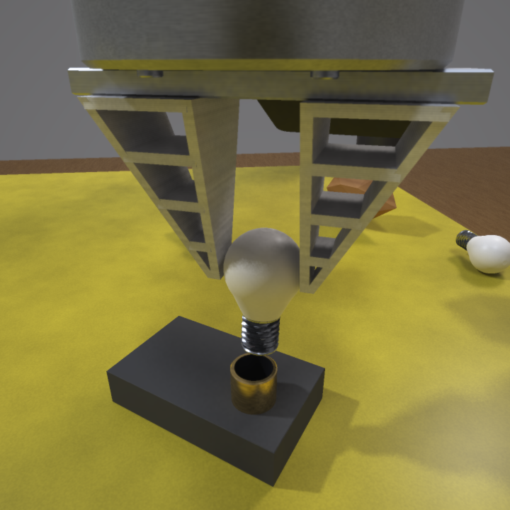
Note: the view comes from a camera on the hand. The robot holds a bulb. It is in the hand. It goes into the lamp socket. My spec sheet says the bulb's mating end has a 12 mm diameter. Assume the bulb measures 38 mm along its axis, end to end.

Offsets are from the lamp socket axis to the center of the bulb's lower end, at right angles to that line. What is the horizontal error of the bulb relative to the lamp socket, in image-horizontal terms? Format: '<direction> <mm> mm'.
right 1.8 mm

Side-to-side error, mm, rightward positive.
1.8 mm

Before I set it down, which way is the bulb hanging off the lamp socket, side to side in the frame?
Right

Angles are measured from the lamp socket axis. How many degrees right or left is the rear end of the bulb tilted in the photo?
3° right.

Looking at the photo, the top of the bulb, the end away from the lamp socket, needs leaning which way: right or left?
left

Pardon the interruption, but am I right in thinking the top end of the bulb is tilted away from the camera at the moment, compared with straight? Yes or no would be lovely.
Yes

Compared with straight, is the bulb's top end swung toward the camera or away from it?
The top end is swung away from the camera.
